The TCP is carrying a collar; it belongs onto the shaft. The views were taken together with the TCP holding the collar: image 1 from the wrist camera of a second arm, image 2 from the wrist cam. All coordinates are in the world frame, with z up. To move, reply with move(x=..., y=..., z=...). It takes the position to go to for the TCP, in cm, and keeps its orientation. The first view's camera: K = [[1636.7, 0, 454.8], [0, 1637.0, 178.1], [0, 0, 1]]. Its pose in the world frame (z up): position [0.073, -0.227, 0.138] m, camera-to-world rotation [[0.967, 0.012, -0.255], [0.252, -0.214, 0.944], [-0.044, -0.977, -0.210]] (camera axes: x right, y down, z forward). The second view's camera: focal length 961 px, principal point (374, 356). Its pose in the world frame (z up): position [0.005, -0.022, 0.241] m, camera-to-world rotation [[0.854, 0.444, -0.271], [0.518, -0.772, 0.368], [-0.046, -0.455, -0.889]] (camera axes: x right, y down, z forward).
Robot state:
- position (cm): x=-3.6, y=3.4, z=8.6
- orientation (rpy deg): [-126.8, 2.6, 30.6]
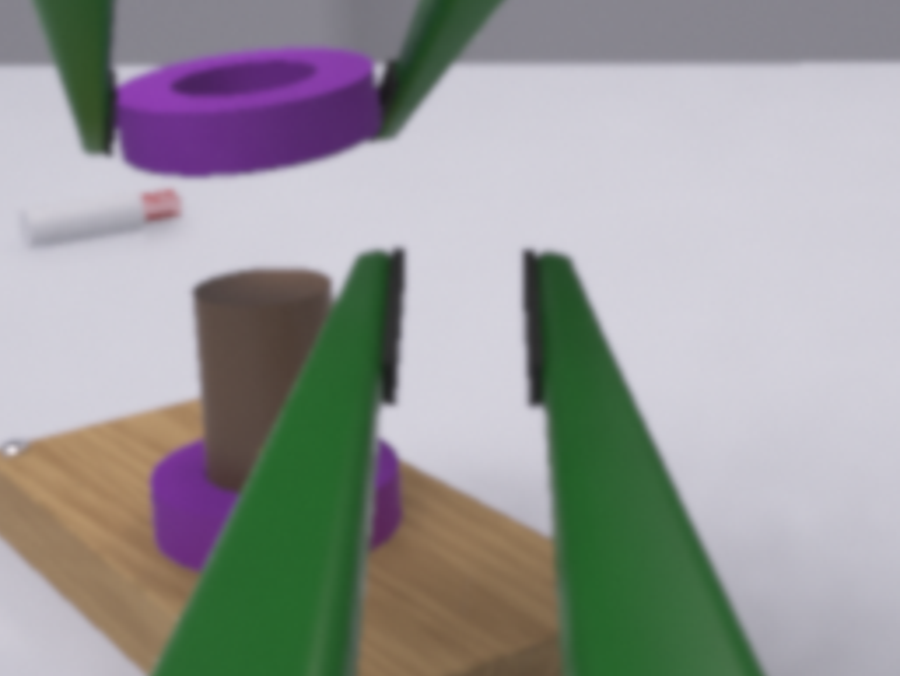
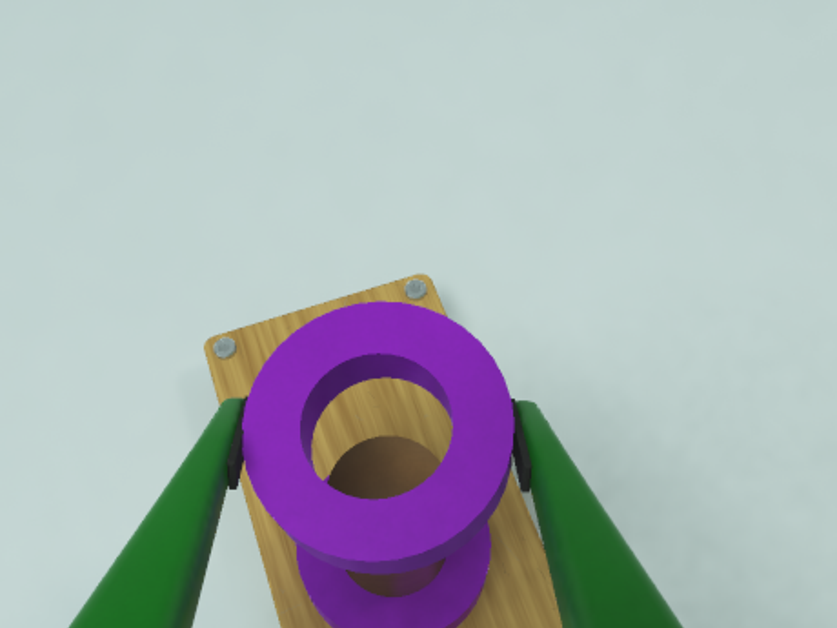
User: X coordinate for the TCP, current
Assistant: -3.6 cm
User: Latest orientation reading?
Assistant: [-126.8, 2.6, 30.6]
